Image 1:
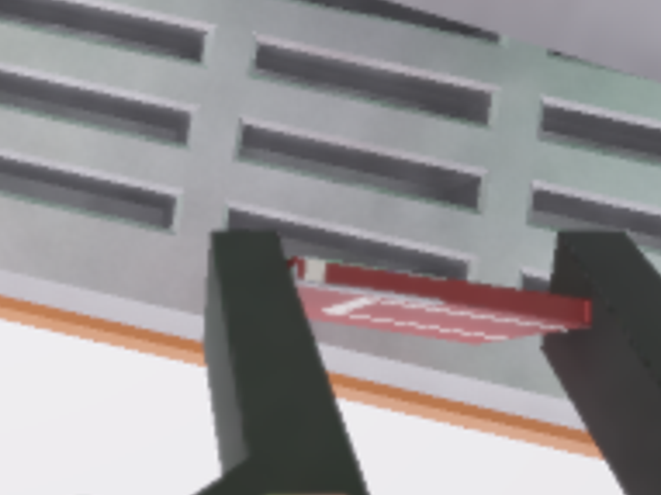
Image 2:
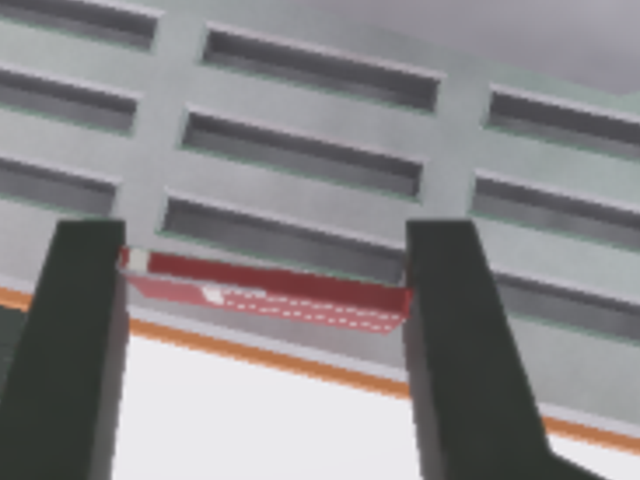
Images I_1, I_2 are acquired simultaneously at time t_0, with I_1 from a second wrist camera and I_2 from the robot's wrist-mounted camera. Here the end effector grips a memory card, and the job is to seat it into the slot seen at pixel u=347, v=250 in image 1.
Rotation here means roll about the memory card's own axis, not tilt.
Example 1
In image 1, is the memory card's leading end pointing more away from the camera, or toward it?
away
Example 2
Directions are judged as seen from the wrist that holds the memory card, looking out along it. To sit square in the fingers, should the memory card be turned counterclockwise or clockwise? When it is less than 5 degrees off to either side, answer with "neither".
counterclockwise
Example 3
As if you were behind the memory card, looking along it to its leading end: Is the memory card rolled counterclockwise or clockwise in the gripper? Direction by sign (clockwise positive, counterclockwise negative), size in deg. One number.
8.5
